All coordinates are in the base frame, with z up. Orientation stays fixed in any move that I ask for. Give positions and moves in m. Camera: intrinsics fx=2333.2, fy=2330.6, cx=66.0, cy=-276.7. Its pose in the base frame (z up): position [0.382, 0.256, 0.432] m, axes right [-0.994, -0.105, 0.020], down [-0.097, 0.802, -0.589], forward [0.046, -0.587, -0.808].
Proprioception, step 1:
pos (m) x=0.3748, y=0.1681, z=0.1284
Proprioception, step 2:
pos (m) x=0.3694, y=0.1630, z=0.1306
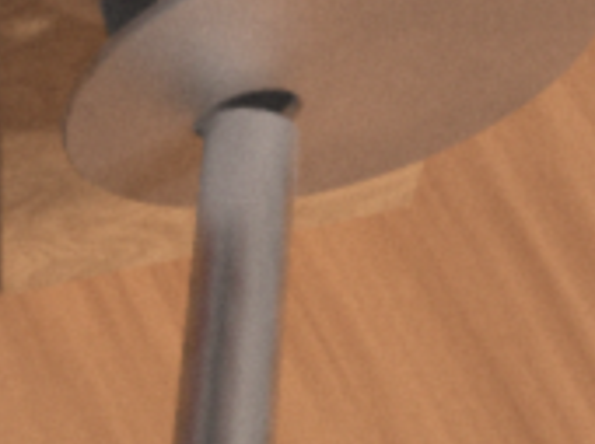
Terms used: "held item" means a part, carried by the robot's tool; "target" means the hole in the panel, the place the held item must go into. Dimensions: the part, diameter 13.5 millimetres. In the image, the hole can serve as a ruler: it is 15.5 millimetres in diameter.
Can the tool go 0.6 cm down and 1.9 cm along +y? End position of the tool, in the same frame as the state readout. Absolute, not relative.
x=0.3694, y=0.1820, z=0.1246

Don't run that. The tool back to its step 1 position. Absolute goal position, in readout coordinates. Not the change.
x=0.3748, y=0.1681, z=0.1284
